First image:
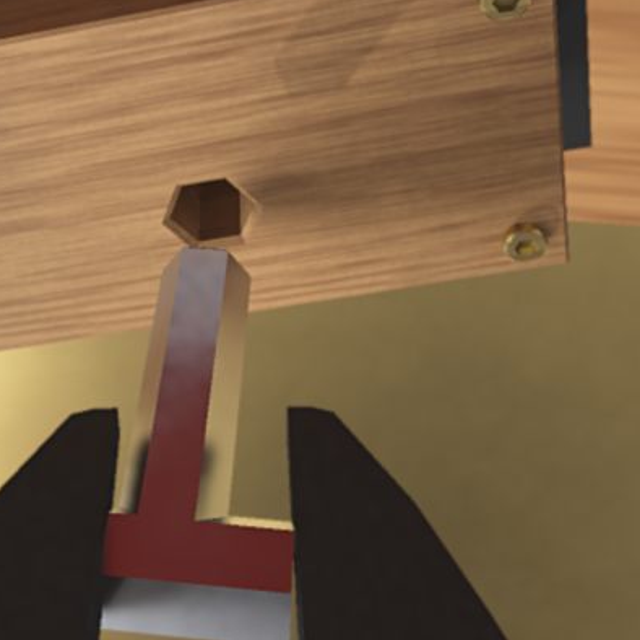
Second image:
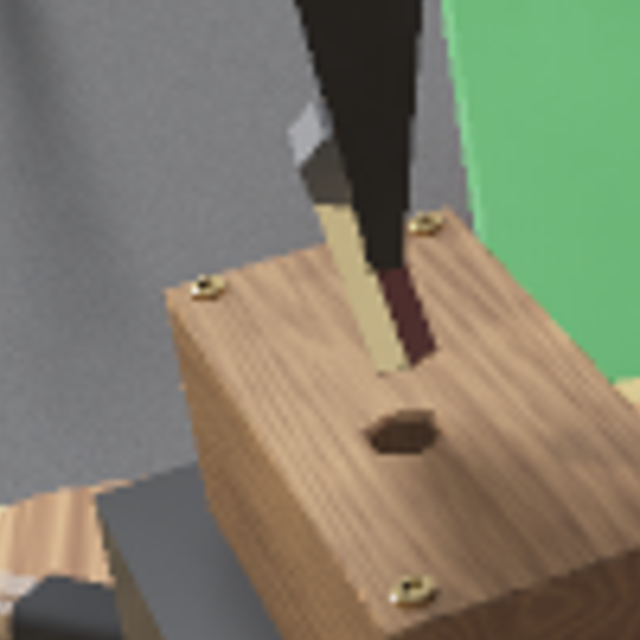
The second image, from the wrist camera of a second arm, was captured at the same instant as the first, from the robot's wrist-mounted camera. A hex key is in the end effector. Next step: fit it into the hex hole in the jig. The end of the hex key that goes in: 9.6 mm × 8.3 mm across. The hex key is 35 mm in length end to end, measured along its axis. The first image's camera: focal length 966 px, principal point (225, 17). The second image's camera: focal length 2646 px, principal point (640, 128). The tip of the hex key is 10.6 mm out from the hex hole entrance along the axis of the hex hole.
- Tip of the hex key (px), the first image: (207, 268)
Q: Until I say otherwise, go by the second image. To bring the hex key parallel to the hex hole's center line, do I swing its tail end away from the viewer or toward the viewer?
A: Toward
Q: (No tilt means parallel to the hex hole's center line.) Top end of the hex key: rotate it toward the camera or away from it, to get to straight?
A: Toward
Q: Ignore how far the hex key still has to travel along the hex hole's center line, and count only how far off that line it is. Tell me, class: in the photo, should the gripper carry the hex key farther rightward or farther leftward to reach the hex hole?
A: It should carry it farther leftward.
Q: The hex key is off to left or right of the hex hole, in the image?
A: Right
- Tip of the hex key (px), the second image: (406, 357)
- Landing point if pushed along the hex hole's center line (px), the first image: (208, 203)
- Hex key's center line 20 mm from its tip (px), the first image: (182, 448)
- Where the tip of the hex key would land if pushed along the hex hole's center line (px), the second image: (417, 428)
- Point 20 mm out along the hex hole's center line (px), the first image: (209, 348)
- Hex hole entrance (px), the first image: (211, 215)
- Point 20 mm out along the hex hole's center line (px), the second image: (382, 298)
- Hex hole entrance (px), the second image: (405, 432)
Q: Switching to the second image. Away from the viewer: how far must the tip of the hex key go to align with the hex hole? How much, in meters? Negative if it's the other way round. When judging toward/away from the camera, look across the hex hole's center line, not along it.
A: -0.0004
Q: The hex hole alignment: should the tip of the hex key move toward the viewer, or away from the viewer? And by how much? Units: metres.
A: 0.0004 m toward
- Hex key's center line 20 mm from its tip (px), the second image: (356, 220)
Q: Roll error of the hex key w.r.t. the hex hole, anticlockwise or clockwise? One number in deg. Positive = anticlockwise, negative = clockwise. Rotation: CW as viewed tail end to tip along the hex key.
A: -11.3
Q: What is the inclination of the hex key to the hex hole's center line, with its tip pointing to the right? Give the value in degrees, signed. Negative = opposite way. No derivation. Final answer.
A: 9.7
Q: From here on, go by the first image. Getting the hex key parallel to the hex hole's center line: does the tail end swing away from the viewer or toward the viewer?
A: Toward
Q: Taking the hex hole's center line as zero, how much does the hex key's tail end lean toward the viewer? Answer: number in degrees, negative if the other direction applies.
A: -9.6
